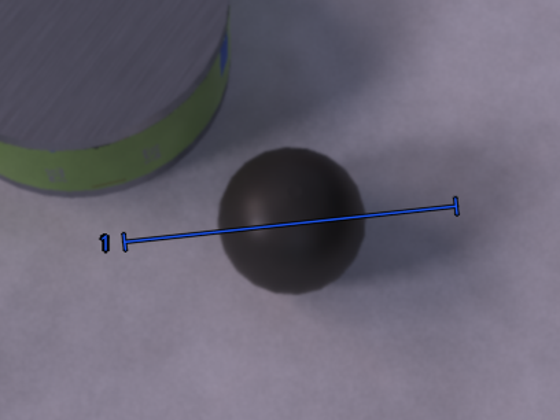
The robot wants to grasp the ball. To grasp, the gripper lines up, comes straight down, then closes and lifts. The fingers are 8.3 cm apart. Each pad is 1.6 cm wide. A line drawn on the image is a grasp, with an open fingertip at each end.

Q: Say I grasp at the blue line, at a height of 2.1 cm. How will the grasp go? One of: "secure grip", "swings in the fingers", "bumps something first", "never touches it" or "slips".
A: secure grip
